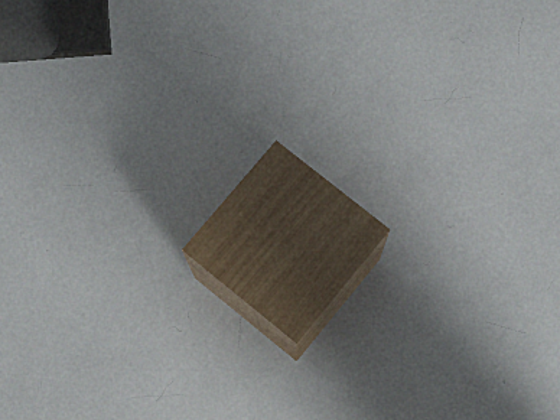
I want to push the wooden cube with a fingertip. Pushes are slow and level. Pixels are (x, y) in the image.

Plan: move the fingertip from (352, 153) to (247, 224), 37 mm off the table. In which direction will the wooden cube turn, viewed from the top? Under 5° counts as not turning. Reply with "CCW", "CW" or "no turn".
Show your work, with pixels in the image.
In the image, it goes mostly left.
The center of mass is at (286, 255).
The push's line passes above the center of mass.
Pushing left, above the center of mass, turns it counterclockwise.
Answer: CCW
